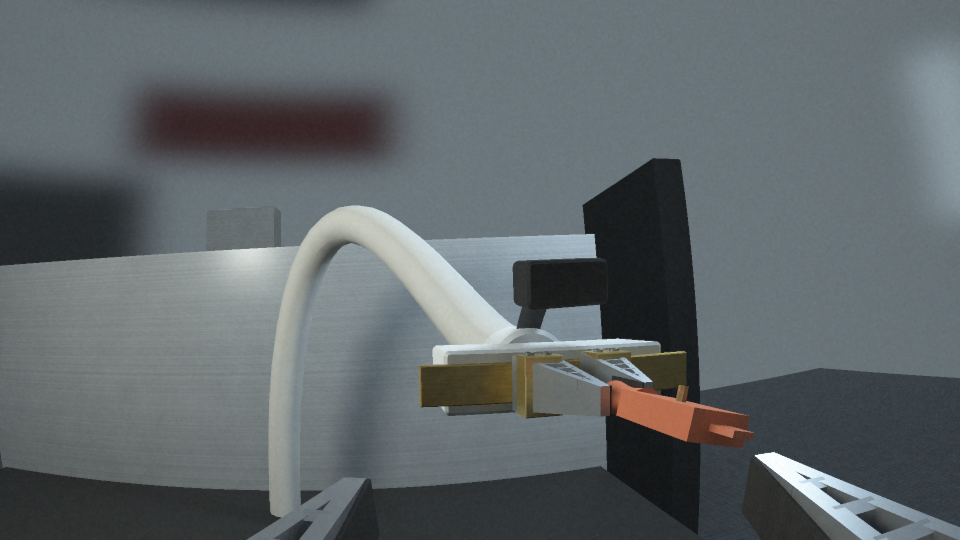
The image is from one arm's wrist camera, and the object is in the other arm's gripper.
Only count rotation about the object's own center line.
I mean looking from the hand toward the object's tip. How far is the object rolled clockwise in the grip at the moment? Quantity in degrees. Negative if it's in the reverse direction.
-14
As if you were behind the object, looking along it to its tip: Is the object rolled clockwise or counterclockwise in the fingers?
counterclockwise
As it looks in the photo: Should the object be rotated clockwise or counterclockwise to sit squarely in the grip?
counterclockwise
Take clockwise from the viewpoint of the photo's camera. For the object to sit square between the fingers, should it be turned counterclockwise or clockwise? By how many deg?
counterclockwise, 14°
